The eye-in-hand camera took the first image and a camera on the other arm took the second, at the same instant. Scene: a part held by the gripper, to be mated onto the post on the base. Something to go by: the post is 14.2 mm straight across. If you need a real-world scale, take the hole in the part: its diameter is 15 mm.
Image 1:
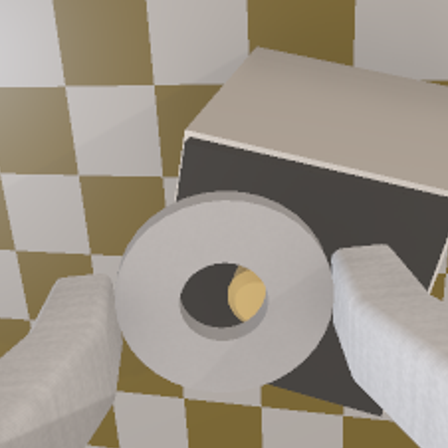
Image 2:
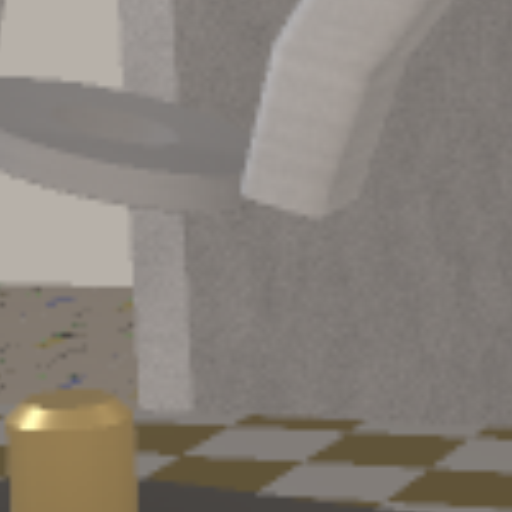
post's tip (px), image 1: x=258, y=303
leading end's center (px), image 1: x=222, y=290
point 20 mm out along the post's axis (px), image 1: x=238, y=356
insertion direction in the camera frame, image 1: [0.29, -0.49, 0.82]
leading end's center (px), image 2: x=106, y=162
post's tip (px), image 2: x=68, y=398
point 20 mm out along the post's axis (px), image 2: x=58, y=220
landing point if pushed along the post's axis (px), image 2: x=117, y=367
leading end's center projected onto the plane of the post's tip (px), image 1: x=249, y=232
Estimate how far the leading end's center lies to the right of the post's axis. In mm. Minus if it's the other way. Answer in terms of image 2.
6
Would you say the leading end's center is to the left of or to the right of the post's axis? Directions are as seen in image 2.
right
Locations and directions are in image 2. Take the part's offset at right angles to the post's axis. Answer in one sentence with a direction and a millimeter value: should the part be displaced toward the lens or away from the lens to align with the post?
It should be displaced 15 mm toward the lens.
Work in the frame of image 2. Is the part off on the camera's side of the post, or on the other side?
the other side
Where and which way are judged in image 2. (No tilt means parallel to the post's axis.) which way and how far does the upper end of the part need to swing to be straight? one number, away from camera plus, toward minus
+6°
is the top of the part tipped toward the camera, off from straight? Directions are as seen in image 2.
yes
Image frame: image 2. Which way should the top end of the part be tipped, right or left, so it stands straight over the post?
It should be tipped left.
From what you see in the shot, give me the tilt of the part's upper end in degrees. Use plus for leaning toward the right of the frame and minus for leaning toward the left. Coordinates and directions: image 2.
15°
